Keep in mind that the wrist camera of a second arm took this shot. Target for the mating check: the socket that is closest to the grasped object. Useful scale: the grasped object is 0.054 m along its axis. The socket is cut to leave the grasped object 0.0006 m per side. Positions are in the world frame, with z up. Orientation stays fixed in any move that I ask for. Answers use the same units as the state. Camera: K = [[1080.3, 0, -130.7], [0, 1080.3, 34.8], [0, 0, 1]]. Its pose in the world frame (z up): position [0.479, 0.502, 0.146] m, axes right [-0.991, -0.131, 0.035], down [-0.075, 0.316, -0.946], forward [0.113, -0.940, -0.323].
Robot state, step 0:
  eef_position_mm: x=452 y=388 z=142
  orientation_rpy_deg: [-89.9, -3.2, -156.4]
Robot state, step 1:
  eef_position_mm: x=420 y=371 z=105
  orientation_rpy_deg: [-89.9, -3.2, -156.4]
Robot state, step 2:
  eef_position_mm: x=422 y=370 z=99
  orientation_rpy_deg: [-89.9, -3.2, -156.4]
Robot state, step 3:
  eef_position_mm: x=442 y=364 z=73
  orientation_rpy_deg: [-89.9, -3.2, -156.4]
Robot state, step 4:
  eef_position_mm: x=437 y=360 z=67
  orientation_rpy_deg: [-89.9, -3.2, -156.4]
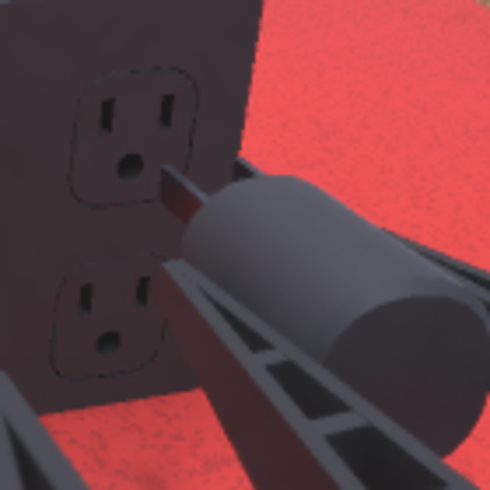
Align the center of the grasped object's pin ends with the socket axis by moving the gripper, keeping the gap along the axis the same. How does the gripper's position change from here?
x=-4 y=-2 z=-1
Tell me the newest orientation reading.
[-89.9, -3.2, -156.4]
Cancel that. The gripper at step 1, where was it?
x=420 y=371 z=105
